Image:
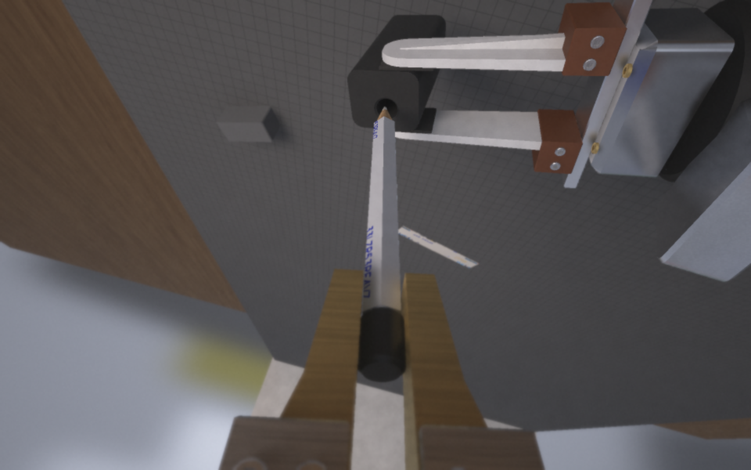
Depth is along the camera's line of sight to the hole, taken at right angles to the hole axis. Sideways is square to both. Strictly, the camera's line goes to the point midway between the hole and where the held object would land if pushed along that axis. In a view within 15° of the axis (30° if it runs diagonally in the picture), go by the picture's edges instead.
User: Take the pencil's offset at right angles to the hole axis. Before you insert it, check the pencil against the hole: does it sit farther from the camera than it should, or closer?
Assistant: Closer

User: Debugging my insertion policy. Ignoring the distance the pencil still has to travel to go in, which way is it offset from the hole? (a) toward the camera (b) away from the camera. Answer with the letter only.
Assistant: a

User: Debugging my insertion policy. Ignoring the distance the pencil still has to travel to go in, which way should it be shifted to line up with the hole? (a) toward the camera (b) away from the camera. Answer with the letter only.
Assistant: b

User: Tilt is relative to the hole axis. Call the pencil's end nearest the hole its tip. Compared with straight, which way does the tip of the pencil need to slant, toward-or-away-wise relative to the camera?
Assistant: Toward the camera

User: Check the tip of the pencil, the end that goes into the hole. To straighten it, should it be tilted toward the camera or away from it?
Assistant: Toward the camera

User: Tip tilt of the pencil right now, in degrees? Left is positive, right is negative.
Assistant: +11°

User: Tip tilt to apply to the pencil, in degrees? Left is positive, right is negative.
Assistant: -11°
